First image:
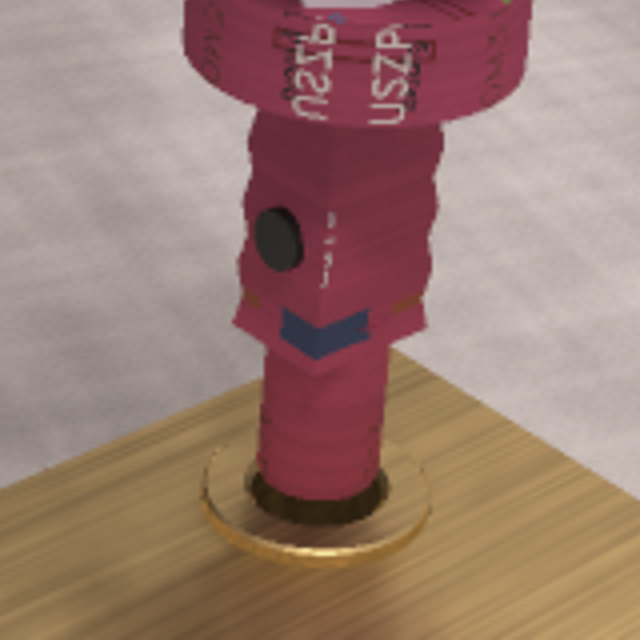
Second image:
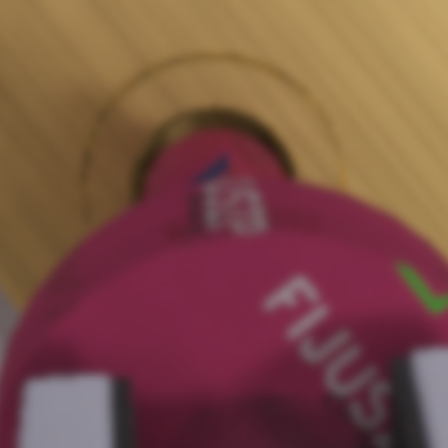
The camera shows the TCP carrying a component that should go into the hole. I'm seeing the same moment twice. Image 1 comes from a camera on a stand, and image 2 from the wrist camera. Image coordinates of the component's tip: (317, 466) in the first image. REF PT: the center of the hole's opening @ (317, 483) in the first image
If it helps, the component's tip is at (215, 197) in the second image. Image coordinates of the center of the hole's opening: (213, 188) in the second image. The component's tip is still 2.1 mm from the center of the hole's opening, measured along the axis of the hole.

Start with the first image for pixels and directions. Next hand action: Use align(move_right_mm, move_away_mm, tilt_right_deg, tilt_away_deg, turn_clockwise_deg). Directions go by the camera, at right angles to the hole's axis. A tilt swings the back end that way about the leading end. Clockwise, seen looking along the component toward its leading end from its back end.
align(0.1, 0.0, 0, 0, 0)
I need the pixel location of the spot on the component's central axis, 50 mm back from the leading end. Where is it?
(355, 40)
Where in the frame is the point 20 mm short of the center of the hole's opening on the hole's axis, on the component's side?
(330, 317)
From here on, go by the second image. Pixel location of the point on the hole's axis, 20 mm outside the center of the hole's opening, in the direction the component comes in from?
(226, 268)
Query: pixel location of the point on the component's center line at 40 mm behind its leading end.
(244, 379)
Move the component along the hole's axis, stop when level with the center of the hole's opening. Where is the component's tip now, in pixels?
(214, 189)
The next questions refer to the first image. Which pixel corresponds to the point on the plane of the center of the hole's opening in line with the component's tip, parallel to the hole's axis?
(316, 483)
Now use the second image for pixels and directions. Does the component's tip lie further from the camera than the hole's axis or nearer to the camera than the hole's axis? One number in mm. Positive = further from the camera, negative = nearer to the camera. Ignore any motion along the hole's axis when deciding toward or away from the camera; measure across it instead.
0.1
